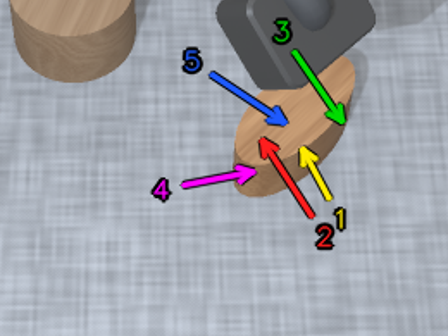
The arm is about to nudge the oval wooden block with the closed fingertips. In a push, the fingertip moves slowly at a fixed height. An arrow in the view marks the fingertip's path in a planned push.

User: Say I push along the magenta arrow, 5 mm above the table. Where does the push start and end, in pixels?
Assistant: From (184, 185) to (252, 171)

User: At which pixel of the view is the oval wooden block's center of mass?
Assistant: (293, 125)

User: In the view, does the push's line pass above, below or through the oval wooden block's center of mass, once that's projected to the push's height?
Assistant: Below it

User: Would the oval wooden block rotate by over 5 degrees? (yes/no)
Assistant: yes
